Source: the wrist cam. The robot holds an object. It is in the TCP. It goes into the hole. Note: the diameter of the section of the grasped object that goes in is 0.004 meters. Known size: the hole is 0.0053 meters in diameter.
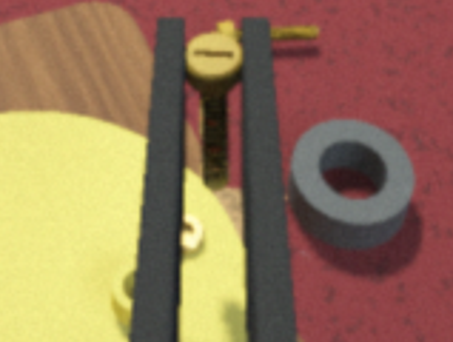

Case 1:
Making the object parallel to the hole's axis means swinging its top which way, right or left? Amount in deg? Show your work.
Tip at [215, 180]
20 mm back along its center line: [213, 86]
If it were straight, that would be at [230, 85]
The difference has a component of 16.2 px left
At about 7.57 px/mm, that's 16.2 / 7.57 = 2.1 mm
Its top leans asin(2.1 / 20) = 6° that way, so its tip points right
Answer: right, 6°
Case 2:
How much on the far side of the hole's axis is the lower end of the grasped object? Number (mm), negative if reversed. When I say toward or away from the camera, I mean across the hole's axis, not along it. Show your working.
Tip at [215, 180], hole at [140, 285]
Gap along the axis ≈ 10.6 mm
Pushed straight in, it lands at [208, 225]
Its miss has a component of 68.0 px away from the camera
Scale that way ≈ 6.32 px/mm
Offset = 68.0 / 6.32 = 10.8 mm
Answer: 10.8
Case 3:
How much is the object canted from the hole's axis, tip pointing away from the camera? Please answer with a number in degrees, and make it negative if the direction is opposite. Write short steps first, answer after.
If it were straight, the object would be seen about 37° from end-on
It's seen about 36° from end-on
Its top leans 37 - 36 = 1° towards the camera, so its tip points away from the camera
Answer: 1
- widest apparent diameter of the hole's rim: 38 px
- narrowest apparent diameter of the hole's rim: 35 px
